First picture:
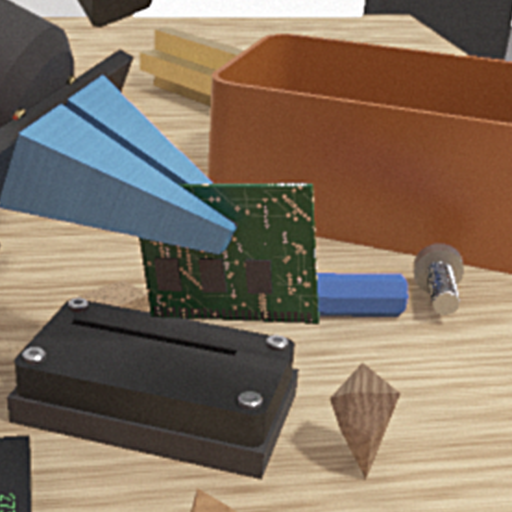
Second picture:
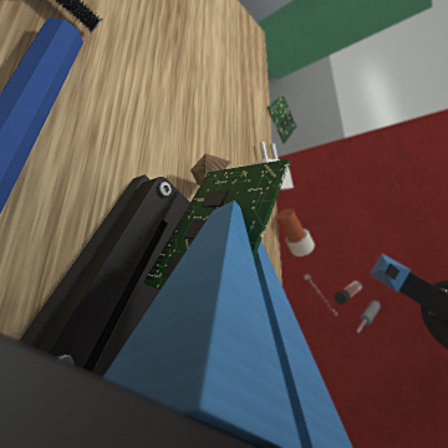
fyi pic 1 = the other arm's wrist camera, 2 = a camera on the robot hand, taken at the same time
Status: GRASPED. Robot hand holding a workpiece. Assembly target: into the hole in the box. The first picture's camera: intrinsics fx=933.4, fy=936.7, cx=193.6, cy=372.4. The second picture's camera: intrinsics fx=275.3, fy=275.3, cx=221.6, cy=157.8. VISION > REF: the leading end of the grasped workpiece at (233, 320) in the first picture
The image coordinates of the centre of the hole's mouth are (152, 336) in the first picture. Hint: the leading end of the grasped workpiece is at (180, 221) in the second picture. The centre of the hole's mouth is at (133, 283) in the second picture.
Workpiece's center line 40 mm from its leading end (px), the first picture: (219, 193)
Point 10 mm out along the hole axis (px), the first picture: (152, 308)
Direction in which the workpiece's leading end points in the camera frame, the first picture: [0.11, 0.86, 0.50]
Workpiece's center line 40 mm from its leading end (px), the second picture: (259, 222)
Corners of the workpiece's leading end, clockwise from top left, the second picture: (207, 173), (209, 175), (146, 283), (143, 280)
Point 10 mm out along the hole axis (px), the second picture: (150, 283)
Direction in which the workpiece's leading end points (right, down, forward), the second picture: [-0.71, 0.15, 0.69]
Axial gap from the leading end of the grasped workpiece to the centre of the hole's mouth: 11.1 mm
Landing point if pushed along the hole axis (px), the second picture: (163, 224)
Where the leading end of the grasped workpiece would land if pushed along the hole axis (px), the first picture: (231, 351)
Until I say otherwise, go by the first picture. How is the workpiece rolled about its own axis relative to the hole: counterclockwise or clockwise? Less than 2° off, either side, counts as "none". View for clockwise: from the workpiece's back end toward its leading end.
none
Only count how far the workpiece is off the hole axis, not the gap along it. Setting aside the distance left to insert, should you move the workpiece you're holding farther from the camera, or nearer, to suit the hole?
Farther
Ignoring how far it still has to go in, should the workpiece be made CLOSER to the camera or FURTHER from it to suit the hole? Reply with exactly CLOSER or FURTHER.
FURTHER
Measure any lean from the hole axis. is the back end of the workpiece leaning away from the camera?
yes
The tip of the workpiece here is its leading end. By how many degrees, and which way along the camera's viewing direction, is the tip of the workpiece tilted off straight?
3° toward the camera
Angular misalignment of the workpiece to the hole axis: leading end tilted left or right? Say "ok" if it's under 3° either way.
Right
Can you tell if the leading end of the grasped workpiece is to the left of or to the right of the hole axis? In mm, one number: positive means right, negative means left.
+24.8
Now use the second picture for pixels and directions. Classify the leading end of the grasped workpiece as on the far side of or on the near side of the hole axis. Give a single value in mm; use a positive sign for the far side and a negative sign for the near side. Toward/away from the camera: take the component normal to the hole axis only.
+14.4
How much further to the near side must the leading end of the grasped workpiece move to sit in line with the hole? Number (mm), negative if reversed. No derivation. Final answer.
+14.4
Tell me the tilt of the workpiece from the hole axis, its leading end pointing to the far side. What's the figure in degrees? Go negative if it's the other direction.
+5
